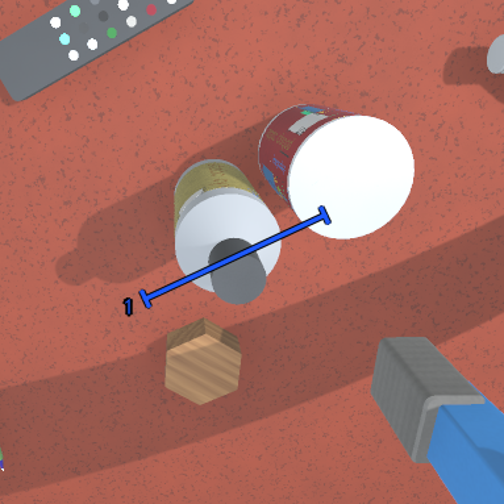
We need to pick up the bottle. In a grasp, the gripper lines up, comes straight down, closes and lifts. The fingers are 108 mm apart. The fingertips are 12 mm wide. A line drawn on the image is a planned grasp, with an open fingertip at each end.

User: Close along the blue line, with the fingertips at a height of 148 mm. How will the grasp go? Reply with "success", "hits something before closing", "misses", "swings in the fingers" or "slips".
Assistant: success
